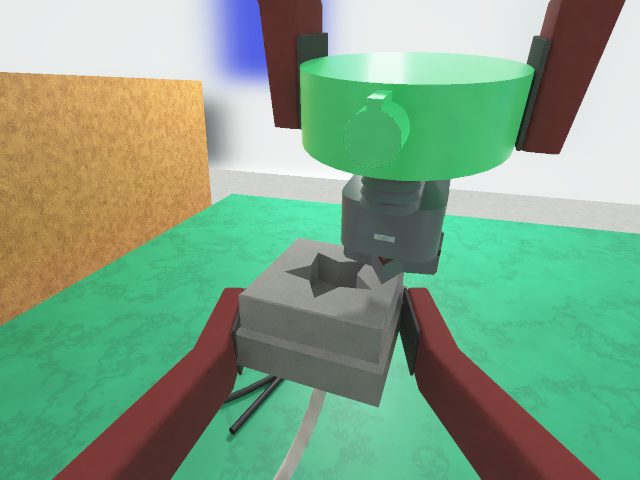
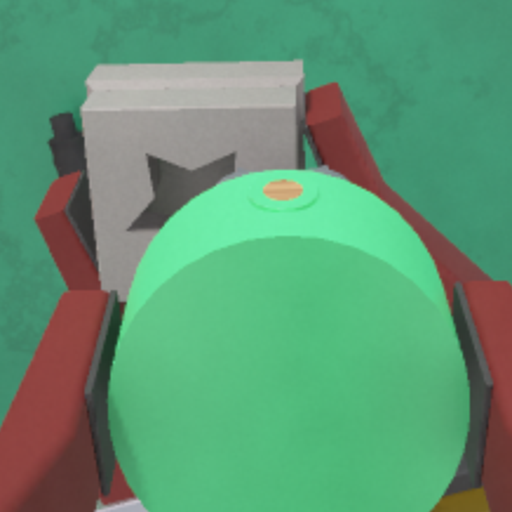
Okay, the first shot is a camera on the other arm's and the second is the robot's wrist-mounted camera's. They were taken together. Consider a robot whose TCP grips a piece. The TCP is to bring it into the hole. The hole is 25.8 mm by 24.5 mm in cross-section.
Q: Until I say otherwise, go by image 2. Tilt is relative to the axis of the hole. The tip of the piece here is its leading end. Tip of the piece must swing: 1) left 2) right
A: 2

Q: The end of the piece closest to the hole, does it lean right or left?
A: It leans left.

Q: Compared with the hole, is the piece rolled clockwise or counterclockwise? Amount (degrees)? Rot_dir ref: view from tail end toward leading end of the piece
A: 0.0°

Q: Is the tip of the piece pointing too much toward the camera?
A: Yes

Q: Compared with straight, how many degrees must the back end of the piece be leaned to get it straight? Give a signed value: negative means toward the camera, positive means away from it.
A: -6.3°

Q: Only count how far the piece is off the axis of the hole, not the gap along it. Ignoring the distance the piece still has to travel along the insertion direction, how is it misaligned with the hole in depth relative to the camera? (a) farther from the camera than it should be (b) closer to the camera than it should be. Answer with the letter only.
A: b

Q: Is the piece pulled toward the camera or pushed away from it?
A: pulled

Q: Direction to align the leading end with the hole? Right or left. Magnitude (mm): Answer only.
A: left, 16 mm

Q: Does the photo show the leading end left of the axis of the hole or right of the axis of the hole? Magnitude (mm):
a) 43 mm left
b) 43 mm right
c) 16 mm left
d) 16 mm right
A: d
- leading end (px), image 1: (390, 258)
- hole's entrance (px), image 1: (331, 273)
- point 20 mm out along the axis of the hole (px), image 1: (333, 207)
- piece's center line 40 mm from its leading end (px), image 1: (408, 104)
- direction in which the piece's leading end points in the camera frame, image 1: [0.00, 0.86, 0.51]
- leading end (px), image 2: (283, 216)
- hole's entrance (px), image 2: (194, 208)
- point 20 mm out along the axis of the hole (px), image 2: (181, 262)
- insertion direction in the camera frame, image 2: [0.02, -0.37, 0.93]
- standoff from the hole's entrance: 7 mm
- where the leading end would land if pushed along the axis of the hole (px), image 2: (283, 198)
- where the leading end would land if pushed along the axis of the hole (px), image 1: (388, 281)
